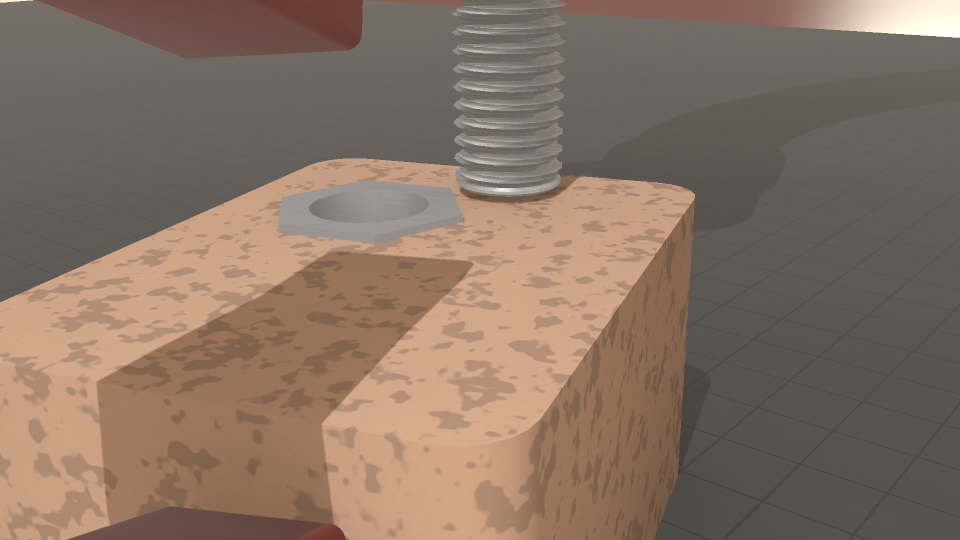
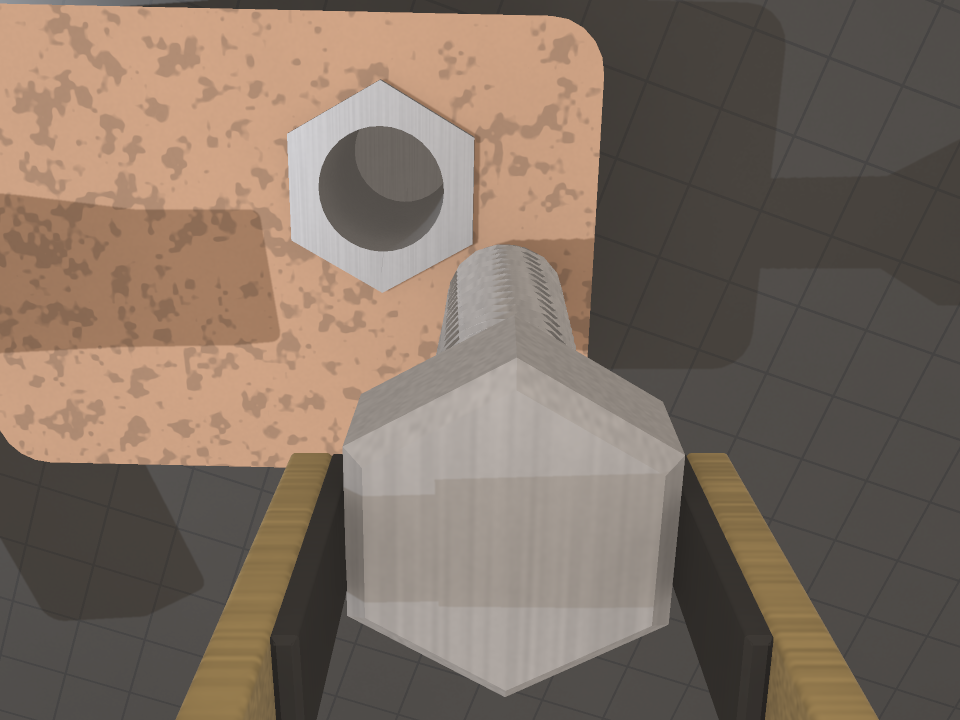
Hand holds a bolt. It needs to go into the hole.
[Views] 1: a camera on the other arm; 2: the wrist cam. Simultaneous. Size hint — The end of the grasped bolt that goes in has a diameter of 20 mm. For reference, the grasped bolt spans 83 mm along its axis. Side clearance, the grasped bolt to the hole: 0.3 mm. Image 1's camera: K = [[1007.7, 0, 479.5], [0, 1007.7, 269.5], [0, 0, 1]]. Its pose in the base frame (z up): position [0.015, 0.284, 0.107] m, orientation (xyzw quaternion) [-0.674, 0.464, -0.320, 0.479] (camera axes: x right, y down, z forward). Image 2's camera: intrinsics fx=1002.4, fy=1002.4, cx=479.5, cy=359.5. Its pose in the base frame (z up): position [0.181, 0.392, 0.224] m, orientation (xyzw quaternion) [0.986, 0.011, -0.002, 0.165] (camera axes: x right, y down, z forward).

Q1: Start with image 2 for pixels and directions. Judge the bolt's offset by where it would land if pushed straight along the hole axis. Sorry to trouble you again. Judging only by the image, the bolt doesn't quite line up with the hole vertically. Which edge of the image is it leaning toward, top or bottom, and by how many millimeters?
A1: Bottom, 18 mm

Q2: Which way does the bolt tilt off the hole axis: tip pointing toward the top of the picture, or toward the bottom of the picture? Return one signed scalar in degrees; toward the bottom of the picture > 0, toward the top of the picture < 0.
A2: -1

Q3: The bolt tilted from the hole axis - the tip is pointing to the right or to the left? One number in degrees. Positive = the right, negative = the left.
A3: 1
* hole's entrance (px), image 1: [369, 205]
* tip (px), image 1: [508, 183]
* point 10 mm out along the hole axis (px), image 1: [366, 148]
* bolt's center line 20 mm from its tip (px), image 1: [508, 74]
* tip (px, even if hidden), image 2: [504, 298]
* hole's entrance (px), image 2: [381, 190]
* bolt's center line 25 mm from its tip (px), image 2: [505, 345]
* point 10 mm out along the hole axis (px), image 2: [374, 200]
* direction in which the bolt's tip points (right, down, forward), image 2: [0.02, -0.33, 0.94]
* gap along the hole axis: 0 mm
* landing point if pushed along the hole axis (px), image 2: [504, 298]
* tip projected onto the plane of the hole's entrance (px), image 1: [508, 184]

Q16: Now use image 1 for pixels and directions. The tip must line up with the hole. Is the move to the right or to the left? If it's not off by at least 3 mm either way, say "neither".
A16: left

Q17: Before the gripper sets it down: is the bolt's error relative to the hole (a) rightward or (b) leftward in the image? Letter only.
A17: a
